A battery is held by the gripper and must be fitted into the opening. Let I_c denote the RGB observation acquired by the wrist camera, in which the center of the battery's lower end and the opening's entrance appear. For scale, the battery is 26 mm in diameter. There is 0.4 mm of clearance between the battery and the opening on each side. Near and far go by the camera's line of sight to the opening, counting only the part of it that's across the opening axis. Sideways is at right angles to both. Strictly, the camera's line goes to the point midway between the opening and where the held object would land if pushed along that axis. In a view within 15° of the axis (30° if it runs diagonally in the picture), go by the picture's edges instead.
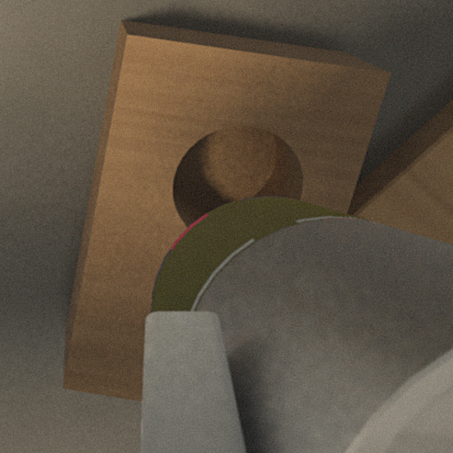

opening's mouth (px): (237, 187)
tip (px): (264, 308)
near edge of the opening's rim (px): (208, 134)
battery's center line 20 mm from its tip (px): (335, 367)
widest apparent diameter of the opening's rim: 132 px
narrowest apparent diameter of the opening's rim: 118 px
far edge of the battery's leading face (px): (321, 403)
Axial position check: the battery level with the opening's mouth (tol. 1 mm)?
no
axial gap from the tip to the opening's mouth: 71.5 mm
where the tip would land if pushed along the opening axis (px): (183, 140)
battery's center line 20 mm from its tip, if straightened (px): (318, 419)
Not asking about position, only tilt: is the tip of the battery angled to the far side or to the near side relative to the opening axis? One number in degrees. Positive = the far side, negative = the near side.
11
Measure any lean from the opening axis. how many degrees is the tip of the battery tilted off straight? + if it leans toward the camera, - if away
-11°
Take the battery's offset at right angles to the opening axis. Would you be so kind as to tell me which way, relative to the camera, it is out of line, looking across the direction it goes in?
Toward the camera
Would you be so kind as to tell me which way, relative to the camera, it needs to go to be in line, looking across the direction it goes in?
Away from the camera
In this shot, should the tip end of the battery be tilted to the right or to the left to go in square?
It should be tilted to the right.
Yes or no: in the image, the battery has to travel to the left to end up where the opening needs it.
No
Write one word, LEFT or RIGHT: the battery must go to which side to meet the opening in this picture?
RIGHT
